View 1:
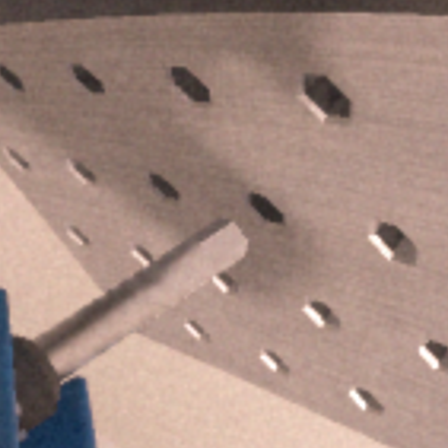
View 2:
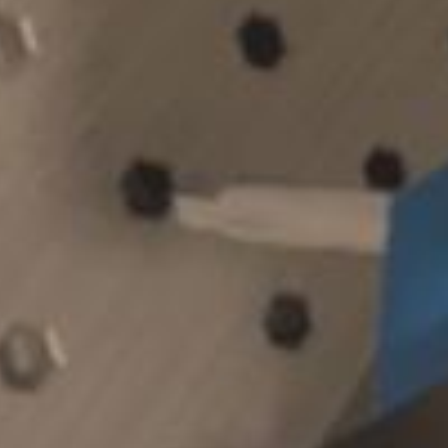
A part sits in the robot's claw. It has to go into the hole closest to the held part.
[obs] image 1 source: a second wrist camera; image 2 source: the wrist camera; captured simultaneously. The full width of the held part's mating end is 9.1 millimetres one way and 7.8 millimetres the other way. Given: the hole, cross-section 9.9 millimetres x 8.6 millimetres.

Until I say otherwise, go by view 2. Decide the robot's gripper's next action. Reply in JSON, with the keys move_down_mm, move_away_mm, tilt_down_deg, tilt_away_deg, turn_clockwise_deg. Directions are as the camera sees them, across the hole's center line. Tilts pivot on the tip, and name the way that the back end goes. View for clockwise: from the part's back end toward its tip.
{"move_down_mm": -3.1, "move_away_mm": -0.9, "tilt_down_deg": -13, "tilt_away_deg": -11, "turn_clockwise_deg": 3}
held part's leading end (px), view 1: (233, 235)
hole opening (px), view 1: (264, 211)
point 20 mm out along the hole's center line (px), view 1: (207, 281)
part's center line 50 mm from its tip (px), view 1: (35, 368)
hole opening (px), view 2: (152, 188)
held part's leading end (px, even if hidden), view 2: (193, 200)
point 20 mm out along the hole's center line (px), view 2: (217, 172)
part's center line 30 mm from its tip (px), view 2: (345, 220)
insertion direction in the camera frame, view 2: [-0.62, 0.05, 0.78]
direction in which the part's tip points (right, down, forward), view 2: [-0.78, -0.14, 0.61]
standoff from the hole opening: 10 mm
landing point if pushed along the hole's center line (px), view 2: (162, 207)
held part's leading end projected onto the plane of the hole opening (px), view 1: (261, 201)
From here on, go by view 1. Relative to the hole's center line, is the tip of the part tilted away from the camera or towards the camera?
away
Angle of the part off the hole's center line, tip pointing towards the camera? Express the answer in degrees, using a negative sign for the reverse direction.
-10.9
